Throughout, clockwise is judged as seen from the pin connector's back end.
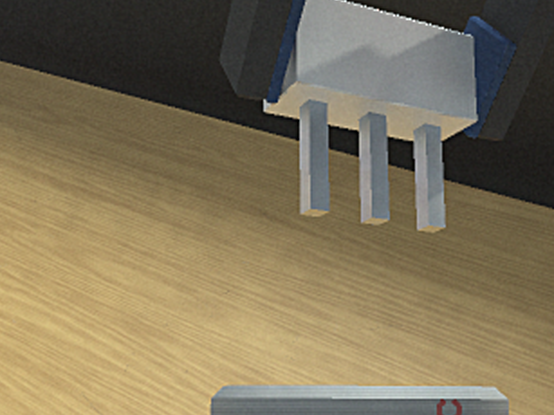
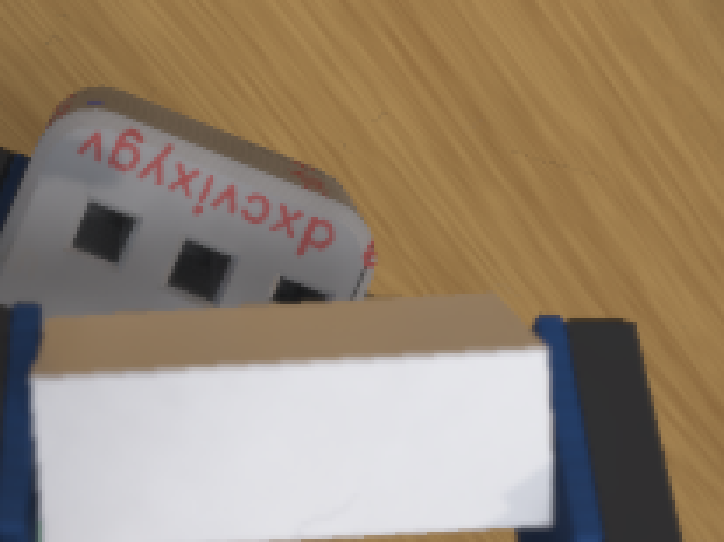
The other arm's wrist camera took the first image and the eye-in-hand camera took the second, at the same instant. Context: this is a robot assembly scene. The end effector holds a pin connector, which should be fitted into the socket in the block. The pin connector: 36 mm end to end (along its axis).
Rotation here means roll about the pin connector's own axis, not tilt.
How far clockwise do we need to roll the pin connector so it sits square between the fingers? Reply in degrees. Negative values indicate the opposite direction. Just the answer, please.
5

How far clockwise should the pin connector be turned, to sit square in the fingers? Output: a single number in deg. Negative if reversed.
5
